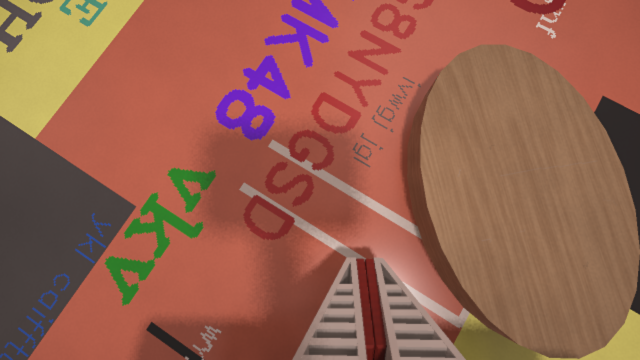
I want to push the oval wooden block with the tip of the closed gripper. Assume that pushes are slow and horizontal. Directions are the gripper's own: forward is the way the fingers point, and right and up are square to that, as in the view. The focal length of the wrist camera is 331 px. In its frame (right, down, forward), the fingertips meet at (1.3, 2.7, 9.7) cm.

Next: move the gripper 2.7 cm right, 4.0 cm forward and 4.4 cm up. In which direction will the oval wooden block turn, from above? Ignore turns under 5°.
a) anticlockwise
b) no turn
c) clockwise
c

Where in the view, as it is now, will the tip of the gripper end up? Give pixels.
(444, 80)

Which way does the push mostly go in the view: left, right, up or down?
up

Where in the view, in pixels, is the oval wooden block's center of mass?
(509, 191)

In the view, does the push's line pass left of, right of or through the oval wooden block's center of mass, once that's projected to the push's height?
Left of it
